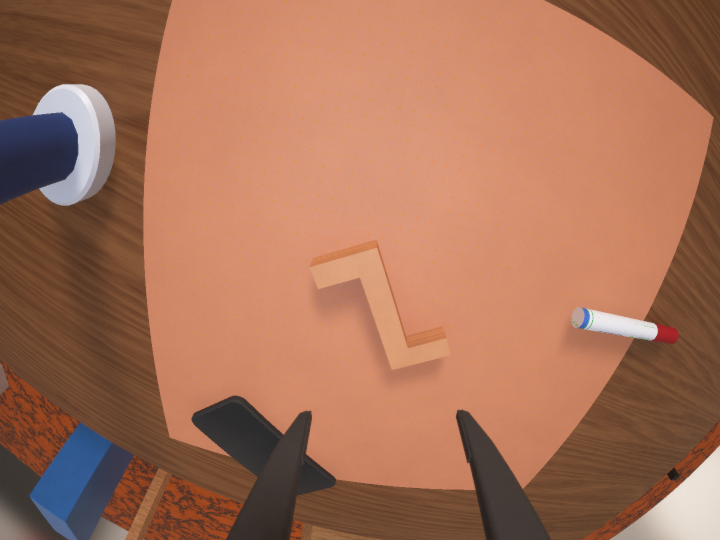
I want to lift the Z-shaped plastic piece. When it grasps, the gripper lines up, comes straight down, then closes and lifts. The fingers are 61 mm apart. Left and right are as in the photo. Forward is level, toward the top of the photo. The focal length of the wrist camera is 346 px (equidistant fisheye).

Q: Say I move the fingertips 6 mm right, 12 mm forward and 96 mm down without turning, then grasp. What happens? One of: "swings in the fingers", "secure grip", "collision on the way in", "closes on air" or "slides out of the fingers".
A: secure grip
